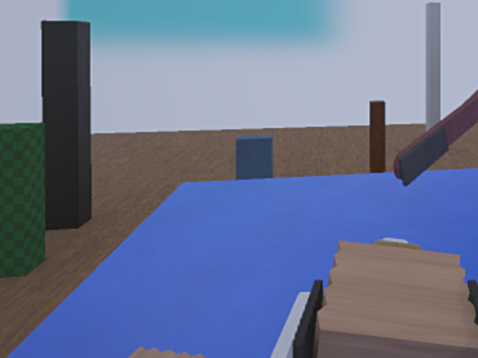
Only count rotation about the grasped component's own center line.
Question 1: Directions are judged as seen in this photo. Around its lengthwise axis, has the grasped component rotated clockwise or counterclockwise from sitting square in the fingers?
clockwise
